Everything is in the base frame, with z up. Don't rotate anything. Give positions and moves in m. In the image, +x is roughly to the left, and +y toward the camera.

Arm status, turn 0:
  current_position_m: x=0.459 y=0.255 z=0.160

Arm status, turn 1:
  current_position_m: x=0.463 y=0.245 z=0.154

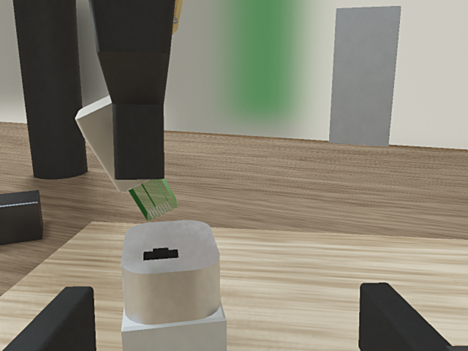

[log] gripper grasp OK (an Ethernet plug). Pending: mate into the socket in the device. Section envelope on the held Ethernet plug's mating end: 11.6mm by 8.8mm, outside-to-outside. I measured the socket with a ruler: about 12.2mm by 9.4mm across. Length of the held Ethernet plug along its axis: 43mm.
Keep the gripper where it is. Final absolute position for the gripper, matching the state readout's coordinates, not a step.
x=0.463 y=0.245 z=0.154
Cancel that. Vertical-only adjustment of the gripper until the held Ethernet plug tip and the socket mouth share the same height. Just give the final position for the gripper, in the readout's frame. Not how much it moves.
x=0.463 y=0.245 z=0.139
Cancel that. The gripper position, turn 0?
x=0.459 y=0.255 z=0.160
